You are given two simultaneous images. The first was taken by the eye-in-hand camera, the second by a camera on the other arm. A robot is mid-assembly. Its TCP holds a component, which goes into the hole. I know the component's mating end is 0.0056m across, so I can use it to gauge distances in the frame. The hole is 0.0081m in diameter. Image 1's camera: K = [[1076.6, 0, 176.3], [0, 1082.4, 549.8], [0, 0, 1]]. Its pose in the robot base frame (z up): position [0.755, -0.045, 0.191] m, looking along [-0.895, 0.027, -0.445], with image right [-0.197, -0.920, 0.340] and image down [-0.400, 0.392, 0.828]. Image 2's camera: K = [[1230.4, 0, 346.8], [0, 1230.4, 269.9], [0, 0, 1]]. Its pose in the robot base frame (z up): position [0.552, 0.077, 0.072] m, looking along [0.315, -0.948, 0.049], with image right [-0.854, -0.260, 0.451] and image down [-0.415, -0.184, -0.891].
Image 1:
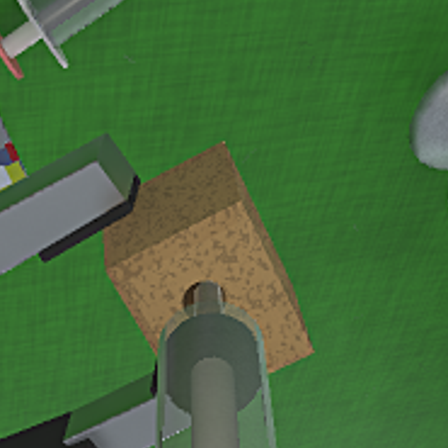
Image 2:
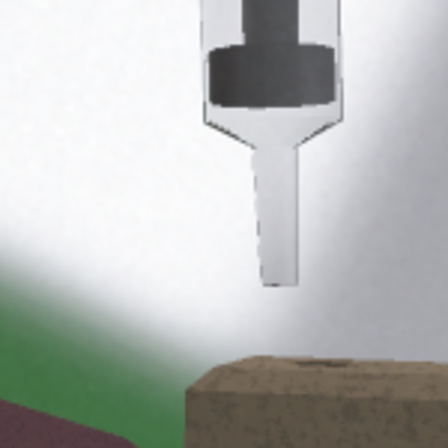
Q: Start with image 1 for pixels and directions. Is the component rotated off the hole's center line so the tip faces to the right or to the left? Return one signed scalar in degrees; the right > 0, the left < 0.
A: 4.0
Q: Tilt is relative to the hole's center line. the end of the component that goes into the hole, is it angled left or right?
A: right
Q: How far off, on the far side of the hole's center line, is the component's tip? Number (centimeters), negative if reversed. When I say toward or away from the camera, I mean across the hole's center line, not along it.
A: -0.7
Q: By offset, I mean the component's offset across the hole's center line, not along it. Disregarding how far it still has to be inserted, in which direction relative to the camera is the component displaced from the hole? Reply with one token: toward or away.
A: toward
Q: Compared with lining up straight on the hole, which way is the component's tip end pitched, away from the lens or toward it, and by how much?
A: Away from the lens, 2.1°
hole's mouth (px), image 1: [204, 301]
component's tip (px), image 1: [208, 292]
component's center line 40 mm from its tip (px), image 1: [214, 420]
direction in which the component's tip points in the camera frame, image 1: [0.00, -0.64, 0.77]
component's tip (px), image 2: [279, 285]
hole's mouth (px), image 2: [324, 364]
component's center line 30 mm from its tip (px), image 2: [270, 34]
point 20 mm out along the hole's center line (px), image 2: [329, 194]
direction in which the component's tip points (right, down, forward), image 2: [0.03, 1.00, 0.04]
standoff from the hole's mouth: 0.9 cm
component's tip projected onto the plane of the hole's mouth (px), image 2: [277, 360]
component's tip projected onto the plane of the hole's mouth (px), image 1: [203, 267]
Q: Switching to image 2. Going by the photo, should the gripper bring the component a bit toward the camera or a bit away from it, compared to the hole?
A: A bit toward the camera, 4 mm.
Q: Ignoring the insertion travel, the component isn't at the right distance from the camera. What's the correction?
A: Bring it closer to the camera.
